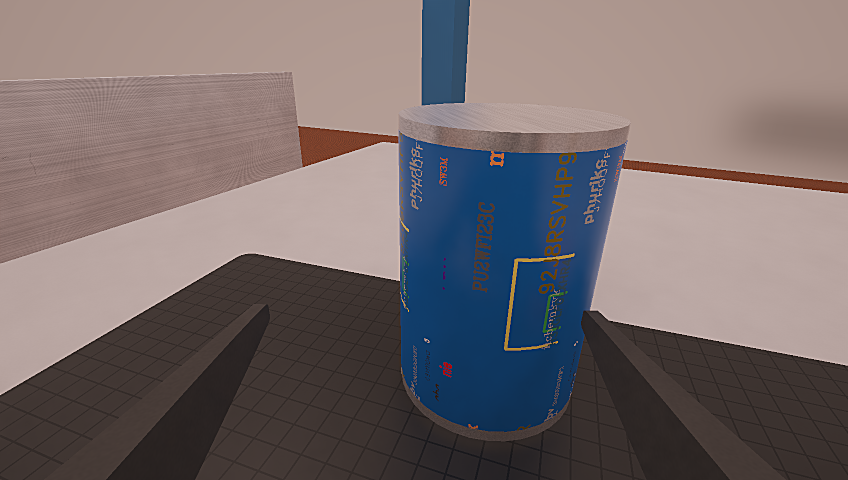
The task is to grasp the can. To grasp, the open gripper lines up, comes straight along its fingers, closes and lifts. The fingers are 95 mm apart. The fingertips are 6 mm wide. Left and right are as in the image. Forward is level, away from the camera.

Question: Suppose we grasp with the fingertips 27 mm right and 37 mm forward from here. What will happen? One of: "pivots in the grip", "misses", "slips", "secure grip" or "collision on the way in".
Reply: secure grip
